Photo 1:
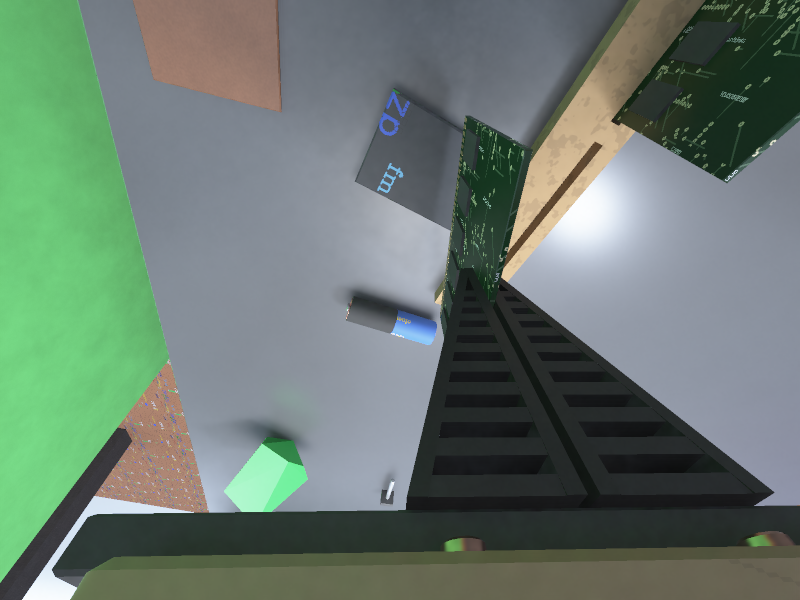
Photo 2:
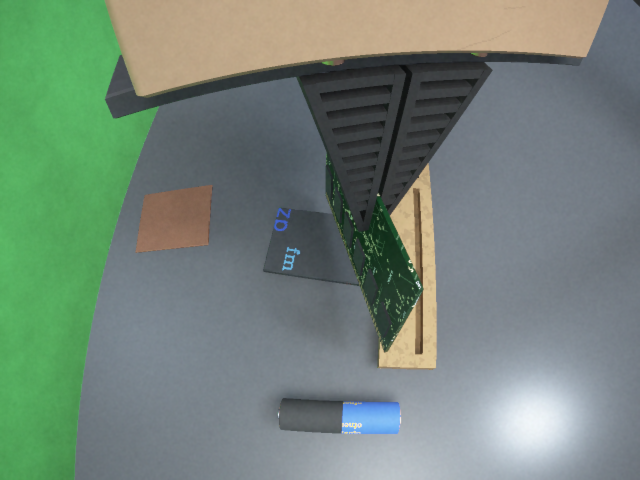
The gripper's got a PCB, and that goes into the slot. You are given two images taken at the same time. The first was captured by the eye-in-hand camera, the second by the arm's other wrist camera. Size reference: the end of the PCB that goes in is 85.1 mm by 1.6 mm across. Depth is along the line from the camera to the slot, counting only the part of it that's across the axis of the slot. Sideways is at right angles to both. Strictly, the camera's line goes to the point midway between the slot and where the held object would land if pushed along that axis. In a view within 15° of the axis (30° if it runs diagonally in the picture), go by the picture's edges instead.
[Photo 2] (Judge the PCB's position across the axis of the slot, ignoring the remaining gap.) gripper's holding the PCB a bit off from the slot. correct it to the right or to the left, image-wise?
to the right
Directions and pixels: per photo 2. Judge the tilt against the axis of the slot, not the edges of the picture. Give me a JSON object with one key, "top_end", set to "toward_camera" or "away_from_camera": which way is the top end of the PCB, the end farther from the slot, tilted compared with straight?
{"top_end": "away_from_camera"}
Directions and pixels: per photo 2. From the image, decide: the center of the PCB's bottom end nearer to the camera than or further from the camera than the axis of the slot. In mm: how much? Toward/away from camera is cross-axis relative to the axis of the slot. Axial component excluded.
14 mm nearer
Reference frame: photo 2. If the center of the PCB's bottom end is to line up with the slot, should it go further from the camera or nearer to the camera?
further
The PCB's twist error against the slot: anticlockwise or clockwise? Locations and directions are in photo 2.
The twist error is anticlockwise.
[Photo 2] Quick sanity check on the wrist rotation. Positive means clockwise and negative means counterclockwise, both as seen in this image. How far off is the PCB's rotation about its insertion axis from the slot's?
-21°
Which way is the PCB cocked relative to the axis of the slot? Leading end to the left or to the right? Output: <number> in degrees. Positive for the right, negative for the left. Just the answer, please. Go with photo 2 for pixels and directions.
0
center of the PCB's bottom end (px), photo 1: (451, 234)
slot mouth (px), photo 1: (521, 241)
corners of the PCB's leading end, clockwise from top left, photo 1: (464, 122), (468, 122), (443, 312), (440, 312)
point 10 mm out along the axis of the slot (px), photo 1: (526, 253)
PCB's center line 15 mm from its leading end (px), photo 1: (458, 251)
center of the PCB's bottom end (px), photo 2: (353, 265)
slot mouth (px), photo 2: (419, 263)
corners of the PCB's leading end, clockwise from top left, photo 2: (326, 198), (329, 198), (386, 347), (382, 348)
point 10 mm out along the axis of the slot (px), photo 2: (423, 255)
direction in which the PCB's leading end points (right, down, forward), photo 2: [0.00, 0.56, 0.83]
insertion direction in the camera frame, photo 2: [0.05, 0.44, 0.90]
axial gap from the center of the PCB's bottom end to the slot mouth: 8 mm
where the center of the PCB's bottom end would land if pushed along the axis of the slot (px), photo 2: (352, 271)
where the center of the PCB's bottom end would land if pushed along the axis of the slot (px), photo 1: (450, 224)
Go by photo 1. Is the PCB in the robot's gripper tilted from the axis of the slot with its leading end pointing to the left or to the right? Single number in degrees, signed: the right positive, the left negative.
-7
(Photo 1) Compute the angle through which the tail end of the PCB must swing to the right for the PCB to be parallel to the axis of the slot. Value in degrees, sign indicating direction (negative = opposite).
-7
